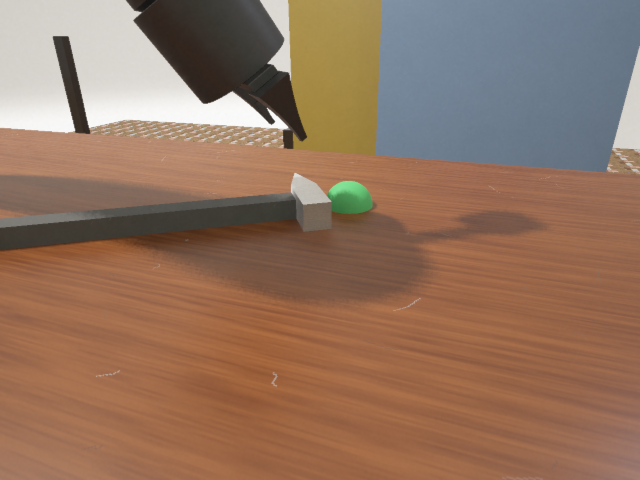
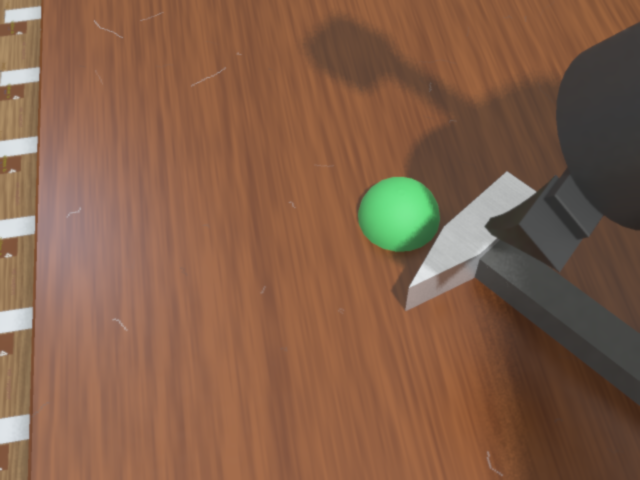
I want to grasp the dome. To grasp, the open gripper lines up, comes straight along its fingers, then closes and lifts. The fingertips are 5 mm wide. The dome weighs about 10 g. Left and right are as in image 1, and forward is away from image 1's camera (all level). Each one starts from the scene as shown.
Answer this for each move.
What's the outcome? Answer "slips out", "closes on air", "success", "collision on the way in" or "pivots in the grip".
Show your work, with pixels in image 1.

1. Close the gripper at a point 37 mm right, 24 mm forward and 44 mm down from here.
Open fingertips: [322, 170] and [354, 190]
Their height above the table: 24 mm
Way in: clear.
Between the pads: nothing. They close 5 mm short of it.
Answer: closes on air

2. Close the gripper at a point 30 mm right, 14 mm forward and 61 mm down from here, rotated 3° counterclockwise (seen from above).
Open fingertips: [312, 192] and [347, 215]
Their height above the table: 7 mm
Way in: a finger hits the hammer at [298, 179].
Answer: collision on the way in
